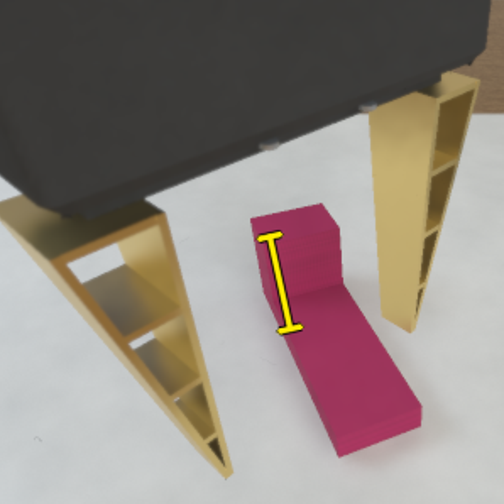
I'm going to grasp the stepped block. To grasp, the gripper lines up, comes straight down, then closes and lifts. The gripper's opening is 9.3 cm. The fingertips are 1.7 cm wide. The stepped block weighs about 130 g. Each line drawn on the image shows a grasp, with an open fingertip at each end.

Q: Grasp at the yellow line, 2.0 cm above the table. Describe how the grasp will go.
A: It's held firmly, and lifts cleanly.
